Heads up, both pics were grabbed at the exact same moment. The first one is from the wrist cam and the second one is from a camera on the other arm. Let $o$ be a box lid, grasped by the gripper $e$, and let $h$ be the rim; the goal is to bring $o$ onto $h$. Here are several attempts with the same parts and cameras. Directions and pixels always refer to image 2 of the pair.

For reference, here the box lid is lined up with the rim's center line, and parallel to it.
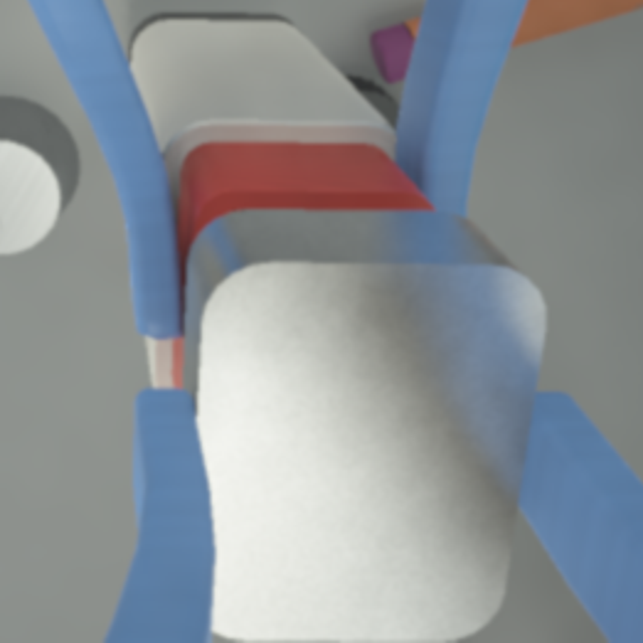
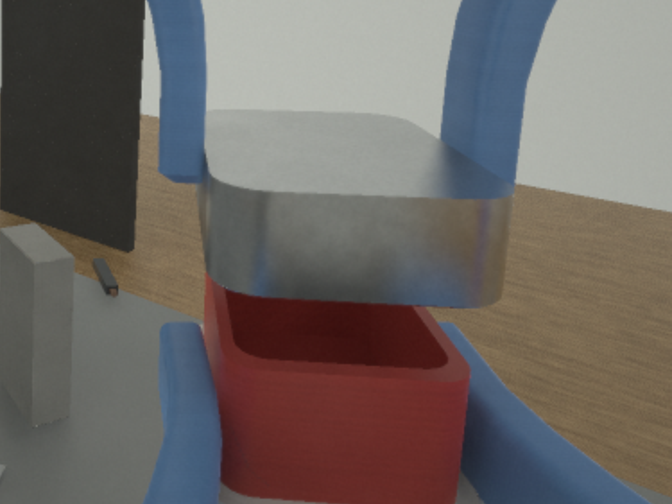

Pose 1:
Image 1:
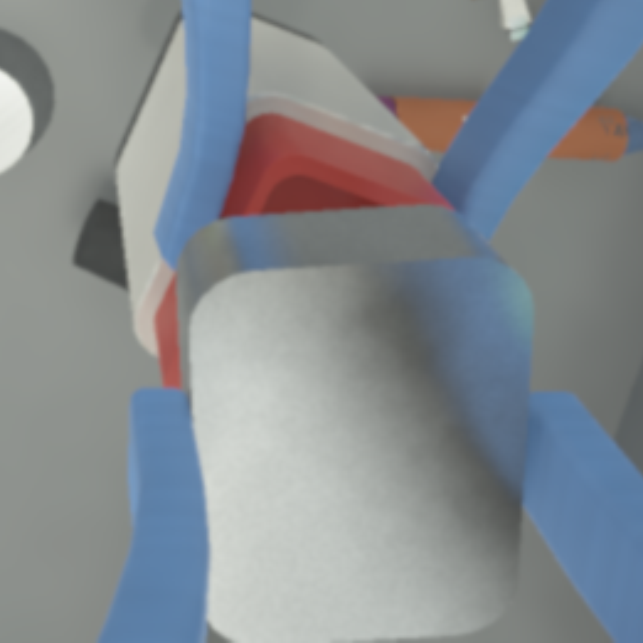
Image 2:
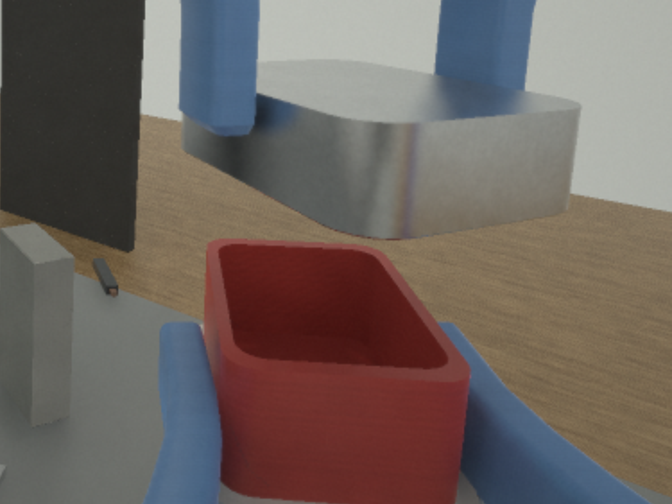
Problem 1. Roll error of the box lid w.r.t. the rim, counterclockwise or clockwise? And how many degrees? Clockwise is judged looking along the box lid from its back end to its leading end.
Counterclockwise, 25.9 degrees
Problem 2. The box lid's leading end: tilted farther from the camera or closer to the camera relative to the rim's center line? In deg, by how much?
Farther, 0.1 degrees
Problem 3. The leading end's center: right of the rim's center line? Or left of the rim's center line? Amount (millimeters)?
Right, 3.7 mm
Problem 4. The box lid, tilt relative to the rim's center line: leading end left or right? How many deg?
Right, 0.2 degrees
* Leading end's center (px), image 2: (347, 171)
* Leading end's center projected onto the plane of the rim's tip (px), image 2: (337, 296)

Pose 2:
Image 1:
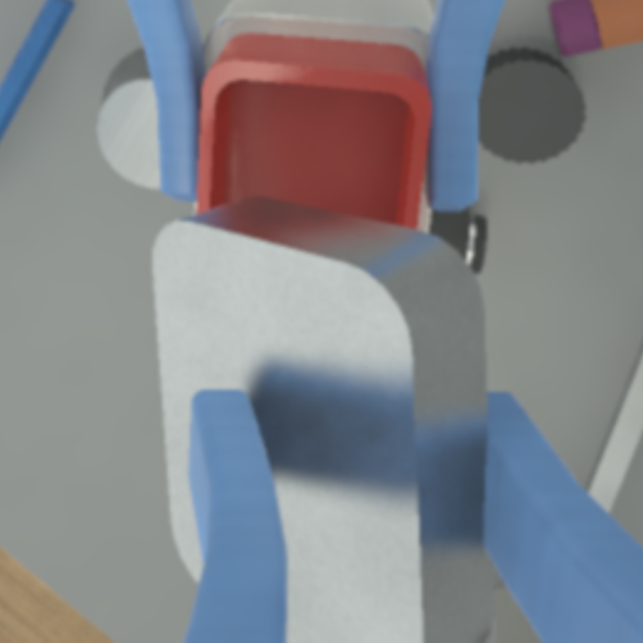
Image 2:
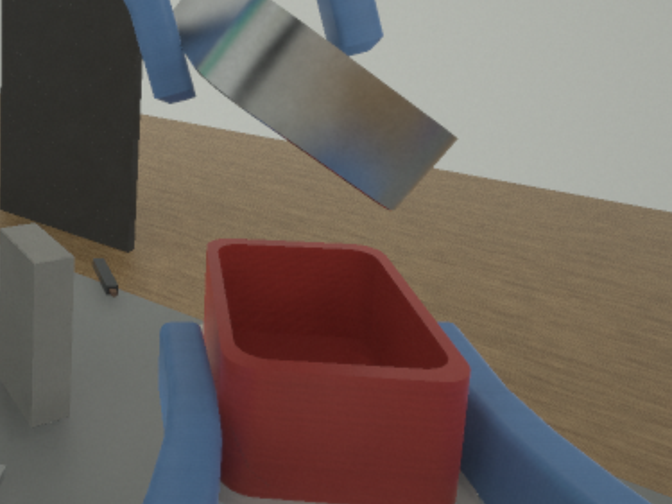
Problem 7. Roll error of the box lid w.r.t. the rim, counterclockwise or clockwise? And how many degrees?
Counterclockwise, 9.1 degrees
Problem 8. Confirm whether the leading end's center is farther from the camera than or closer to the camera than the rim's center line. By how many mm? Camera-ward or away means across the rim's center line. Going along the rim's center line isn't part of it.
Farther, 12.3 mm
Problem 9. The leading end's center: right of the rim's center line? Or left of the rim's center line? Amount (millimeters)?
Left, 11.0 mm
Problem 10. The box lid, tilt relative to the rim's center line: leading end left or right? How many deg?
Left, 34.4 degrees
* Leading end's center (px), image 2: (263, 103)
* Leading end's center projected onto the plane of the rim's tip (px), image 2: (254, 259)

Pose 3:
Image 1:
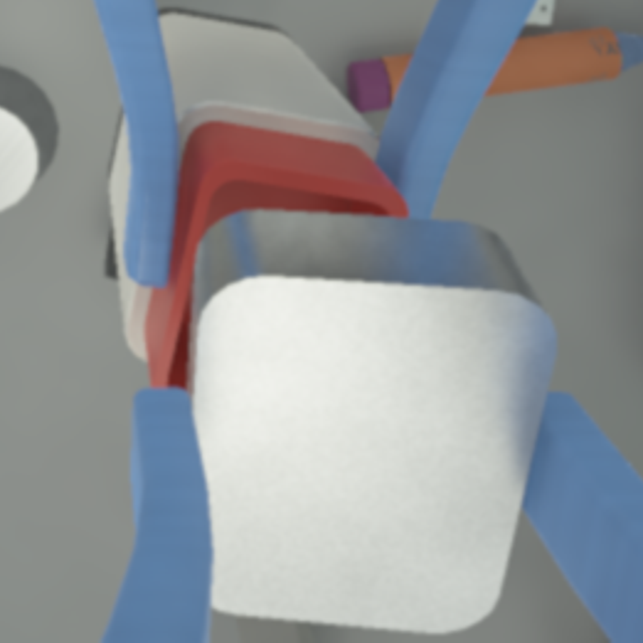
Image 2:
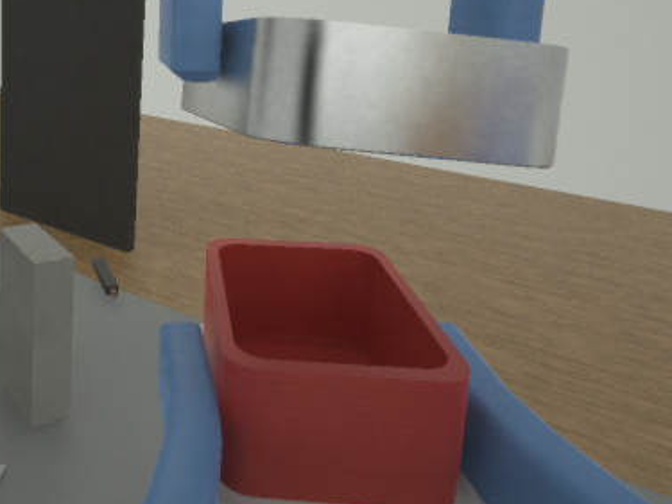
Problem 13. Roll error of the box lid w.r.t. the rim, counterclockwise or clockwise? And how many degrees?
Counterclockwise, 9.9 degrees
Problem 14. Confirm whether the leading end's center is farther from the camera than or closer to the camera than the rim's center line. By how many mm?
Closer, 5.6 mm
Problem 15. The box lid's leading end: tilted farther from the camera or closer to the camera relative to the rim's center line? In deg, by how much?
Closer, 8.4 degrees
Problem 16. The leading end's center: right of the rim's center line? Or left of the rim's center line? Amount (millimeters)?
Right, 0.8 mm
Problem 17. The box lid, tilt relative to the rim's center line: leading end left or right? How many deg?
Left, 2.6 degrees
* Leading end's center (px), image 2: (331, 131)
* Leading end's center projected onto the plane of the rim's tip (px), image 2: (319, 310)
